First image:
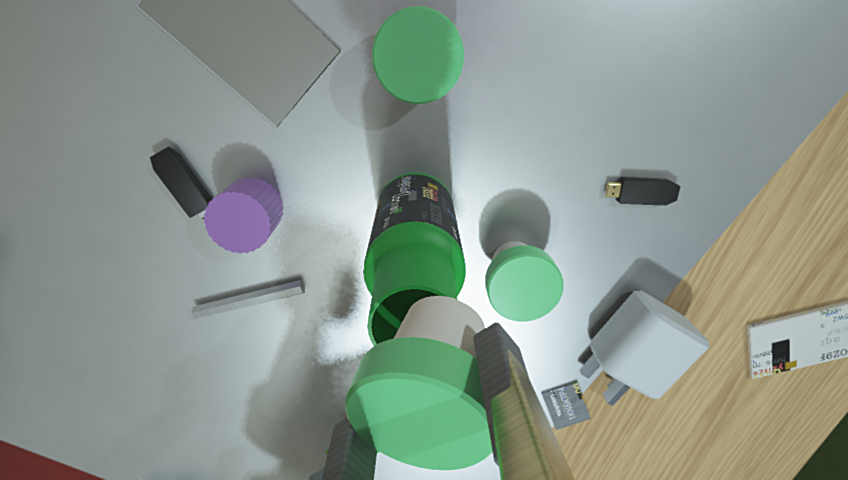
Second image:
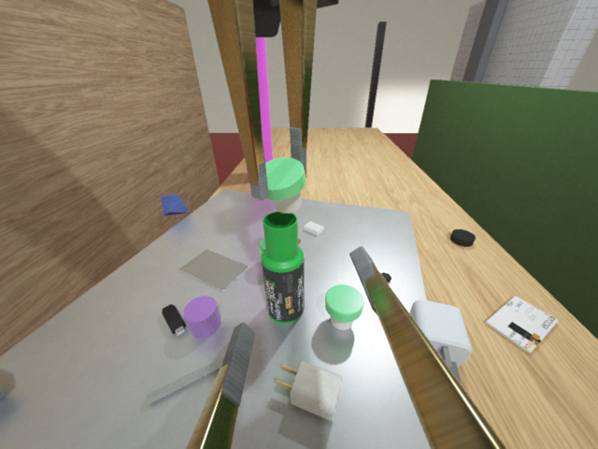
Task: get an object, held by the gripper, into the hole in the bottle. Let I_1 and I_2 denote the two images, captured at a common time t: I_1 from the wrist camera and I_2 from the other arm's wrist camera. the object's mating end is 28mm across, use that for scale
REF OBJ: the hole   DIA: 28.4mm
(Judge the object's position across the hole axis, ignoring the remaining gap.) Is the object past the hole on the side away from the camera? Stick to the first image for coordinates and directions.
No
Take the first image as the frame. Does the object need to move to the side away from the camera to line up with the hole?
Yes
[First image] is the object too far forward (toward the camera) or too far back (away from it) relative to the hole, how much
too far forward, 6.9 mm
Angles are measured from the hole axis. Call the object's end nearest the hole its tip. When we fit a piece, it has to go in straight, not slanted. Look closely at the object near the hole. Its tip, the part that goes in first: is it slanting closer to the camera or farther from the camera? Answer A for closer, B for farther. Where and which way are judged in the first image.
A
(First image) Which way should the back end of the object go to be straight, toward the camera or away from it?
Toward the camera, by 14°.
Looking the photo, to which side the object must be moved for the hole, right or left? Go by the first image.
Left
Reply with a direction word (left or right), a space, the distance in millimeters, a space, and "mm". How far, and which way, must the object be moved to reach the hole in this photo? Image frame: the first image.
left 9.9 mm
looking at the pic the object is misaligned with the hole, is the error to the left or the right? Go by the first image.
to the right
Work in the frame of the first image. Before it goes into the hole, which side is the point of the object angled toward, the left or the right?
It's angled toward the right.
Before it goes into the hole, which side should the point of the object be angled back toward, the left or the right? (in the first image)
It should be angled back toward the left.
